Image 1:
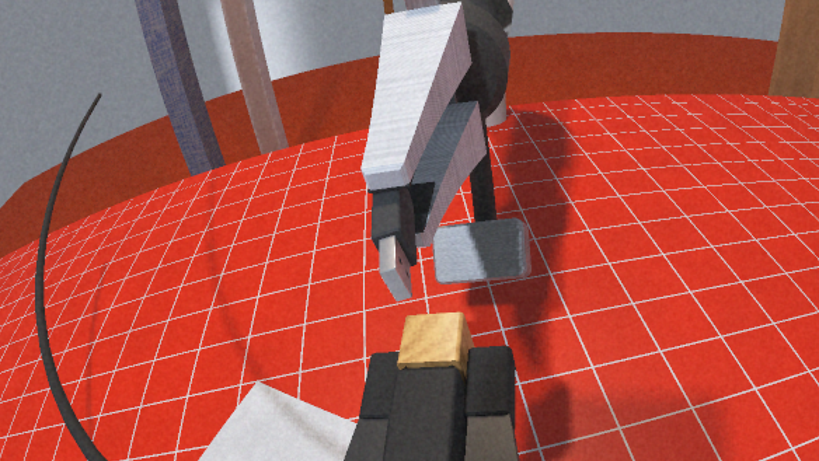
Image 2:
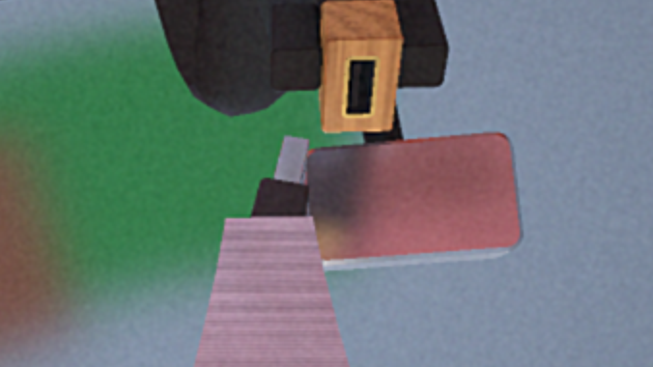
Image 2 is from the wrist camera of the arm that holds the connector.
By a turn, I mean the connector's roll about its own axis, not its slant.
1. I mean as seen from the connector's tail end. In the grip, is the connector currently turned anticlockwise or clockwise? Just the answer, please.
Clockwise

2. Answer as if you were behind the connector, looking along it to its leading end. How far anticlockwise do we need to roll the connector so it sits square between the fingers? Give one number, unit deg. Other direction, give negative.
4.3
